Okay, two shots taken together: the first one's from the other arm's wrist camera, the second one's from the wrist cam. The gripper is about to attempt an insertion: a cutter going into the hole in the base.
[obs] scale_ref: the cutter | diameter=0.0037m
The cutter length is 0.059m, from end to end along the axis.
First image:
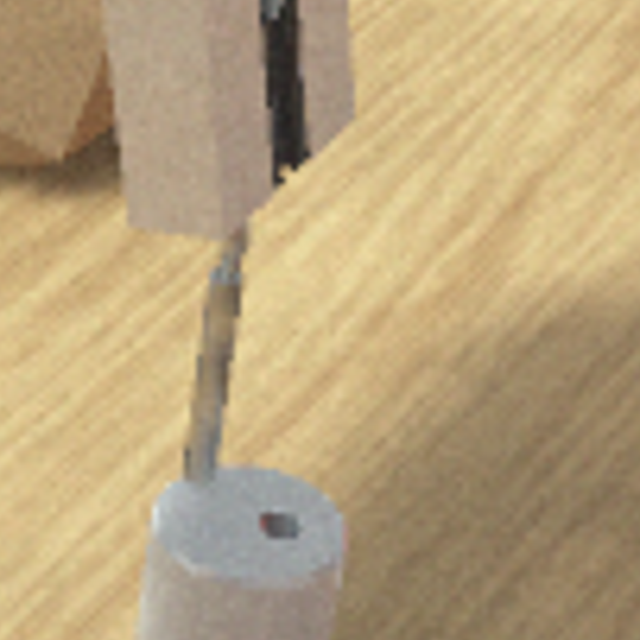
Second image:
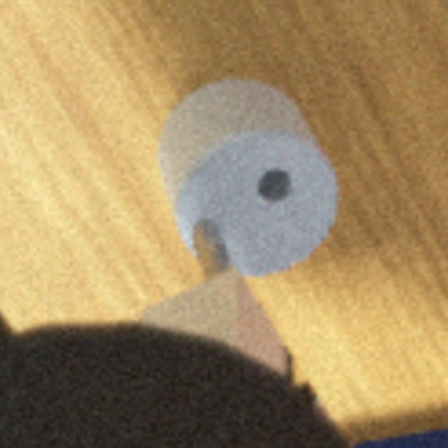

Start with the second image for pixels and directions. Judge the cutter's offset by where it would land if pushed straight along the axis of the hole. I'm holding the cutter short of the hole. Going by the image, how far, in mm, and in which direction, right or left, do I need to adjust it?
10.5 mm, right
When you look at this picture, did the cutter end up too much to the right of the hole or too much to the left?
left
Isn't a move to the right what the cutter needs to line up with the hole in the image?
Yes
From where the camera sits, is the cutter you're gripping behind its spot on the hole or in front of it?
Behind
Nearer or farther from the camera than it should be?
farther
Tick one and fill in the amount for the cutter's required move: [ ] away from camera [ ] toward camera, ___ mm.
Toward camera, 1.1 mm
